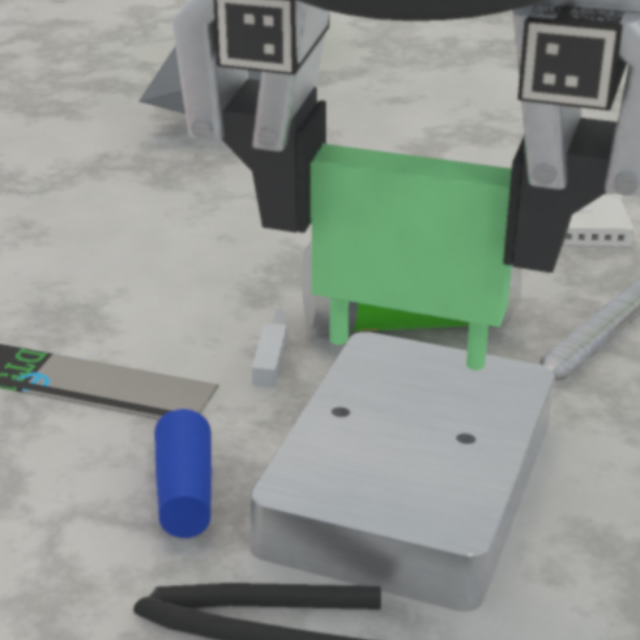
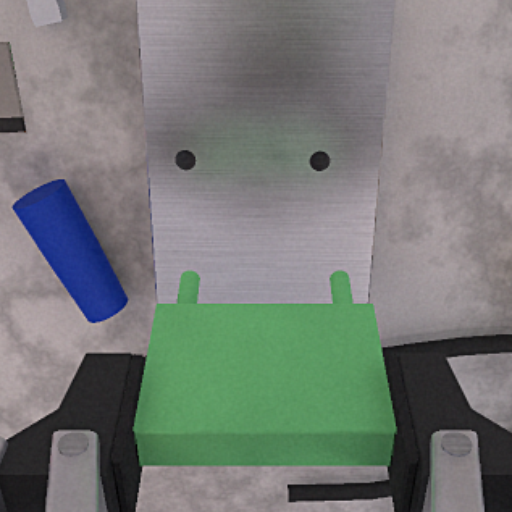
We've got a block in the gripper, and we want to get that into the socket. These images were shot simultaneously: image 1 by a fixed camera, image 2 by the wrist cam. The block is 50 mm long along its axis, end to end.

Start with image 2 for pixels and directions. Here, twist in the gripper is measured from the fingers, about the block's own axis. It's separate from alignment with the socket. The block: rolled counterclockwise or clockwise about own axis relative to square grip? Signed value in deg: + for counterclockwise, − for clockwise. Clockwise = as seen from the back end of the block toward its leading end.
0
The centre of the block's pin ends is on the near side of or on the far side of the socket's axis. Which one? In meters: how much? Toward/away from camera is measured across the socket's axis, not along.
0.0157 m to the far side
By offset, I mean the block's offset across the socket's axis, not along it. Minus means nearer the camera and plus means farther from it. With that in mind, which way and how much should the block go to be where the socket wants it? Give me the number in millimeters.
-15.7 mm
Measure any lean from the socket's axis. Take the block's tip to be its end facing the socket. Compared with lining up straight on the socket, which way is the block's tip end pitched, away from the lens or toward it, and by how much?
Toward the lens, 7°
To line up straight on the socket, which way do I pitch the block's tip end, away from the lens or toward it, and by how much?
Away from the lens, 7°
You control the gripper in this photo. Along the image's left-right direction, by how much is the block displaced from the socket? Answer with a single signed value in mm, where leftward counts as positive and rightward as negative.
-3.0 mm
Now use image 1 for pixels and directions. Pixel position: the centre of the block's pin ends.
x=405, y=353
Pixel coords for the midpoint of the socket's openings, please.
x=402, y=425
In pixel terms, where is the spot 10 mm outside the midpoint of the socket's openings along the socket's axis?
x=405, y=391
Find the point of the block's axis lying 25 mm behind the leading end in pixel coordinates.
x=409, y=263
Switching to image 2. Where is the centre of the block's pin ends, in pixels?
x=264, y=277
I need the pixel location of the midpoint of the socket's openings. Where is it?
x=252, y=160
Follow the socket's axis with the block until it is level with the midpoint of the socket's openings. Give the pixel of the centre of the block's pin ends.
x=264, y=222
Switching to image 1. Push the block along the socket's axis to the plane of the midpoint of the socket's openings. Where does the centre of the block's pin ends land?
x=396, y=460
